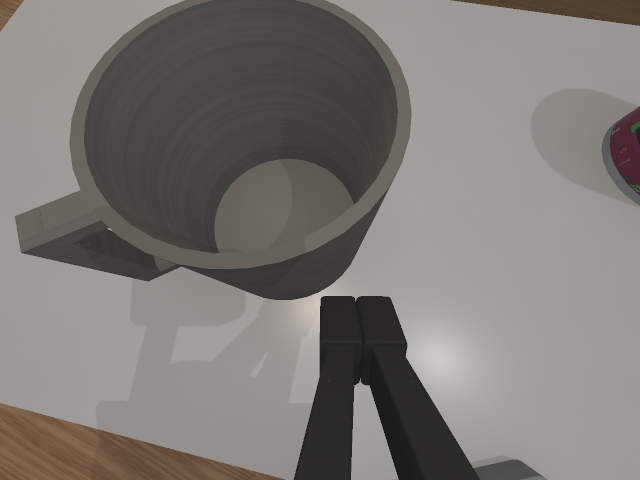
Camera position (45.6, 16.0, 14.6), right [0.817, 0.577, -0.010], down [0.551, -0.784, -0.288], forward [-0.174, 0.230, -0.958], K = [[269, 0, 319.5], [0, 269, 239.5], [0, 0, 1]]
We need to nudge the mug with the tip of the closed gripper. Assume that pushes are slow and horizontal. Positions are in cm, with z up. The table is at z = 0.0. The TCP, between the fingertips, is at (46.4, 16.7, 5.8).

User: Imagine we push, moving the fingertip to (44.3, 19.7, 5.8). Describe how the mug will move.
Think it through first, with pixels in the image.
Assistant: The push goes from (354, 315) to (350, 209).
In the image, it goes mostly up.
The center of mass is at (263, 199). Projected to the push's height, it's at (251, 174).
The push's line passes right of the center of mass.
Pushing up, right of the center of mass, turns it counterclockwise.
Answer: It slides, and turns counterclockwise by about 20° (seen from above).

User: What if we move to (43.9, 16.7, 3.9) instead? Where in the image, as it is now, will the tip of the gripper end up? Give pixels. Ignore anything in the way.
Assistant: (297, 279)

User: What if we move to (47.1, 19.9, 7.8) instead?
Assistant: (449, 231)

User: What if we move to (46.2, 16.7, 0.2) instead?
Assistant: (340, 316)

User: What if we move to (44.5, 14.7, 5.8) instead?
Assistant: (268, 334)

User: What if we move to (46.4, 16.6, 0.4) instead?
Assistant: (340, 320)

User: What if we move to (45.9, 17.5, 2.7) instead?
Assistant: (347, 295)

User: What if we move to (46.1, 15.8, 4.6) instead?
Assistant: (330, 333)
